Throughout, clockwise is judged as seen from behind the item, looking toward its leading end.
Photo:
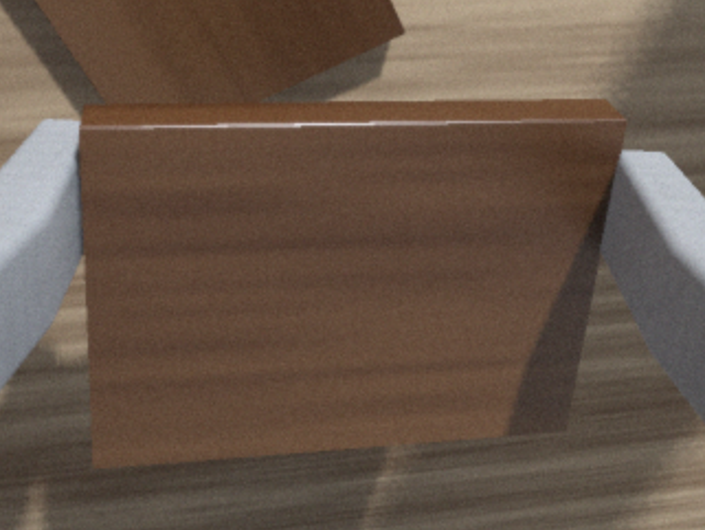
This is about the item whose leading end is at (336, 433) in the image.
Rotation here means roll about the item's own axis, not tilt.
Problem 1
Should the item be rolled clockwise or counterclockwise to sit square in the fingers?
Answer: Clockwise
